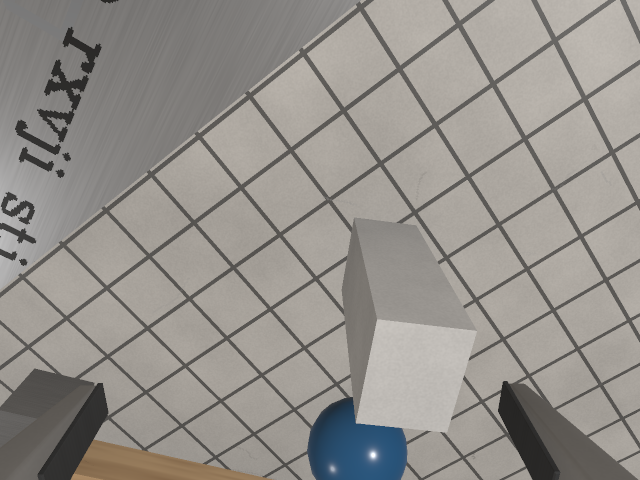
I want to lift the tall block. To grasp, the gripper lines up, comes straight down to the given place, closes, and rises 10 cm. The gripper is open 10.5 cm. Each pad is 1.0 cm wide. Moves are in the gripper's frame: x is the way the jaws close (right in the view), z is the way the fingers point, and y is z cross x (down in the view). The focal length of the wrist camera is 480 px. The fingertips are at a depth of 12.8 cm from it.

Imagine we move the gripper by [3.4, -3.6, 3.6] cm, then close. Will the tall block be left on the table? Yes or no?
Yes

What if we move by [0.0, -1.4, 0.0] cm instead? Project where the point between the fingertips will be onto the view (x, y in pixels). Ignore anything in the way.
[302, 351]

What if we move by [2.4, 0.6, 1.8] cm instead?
[385, 373]

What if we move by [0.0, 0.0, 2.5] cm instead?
[305, 343]

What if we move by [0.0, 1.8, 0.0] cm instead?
[304, 449]
